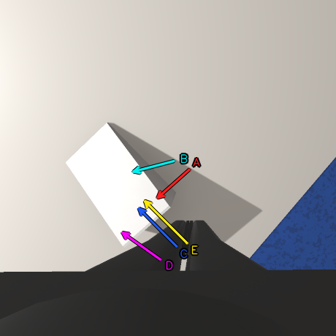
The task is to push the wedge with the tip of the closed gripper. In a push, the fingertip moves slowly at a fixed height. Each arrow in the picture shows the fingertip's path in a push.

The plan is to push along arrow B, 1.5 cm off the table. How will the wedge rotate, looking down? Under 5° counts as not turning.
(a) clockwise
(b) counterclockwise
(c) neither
b
